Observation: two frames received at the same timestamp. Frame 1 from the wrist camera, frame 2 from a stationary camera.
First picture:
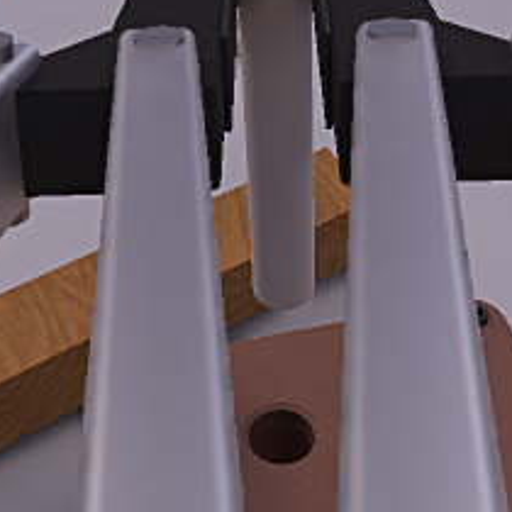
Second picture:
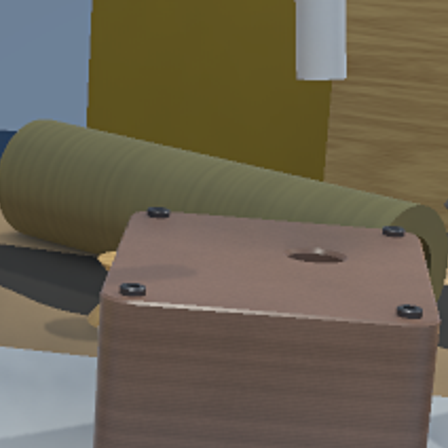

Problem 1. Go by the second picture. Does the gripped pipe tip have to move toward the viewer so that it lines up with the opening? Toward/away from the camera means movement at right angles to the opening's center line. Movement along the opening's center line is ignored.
yes
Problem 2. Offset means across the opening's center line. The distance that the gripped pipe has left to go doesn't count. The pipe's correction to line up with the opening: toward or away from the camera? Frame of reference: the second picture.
Toward
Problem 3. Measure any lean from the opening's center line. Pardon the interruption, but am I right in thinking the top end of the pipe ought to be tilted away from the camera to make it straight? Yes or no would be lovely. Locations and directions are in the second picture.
No
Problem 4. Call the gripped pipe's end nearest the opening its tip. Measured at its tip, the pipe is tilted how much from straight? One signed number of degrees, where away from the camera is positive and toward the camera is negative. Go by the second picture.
-5°
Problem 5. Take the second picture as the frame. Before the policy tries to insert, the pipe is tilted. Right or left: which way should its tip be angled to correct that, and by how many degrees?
Left, 6 degrees
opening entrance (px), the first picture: [281, 432]
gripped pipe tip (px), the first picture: [283, 285]
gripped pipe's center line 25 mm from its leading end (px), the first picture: [280, 161]
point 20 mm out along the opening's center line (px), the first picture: [285, 341]
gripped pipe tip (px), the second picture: [321, 78]
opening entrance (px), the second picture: [315, 255]
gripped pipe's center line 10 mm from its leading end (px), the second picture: [320, 22]
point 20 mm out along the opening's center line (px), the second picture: [324, 150]
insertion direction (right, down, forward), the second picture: [-0.08, 0.94, 0.34]
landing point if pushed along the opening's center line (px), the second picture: [306, 253]
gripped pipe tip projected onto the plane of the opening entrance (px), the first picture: [277, 442]
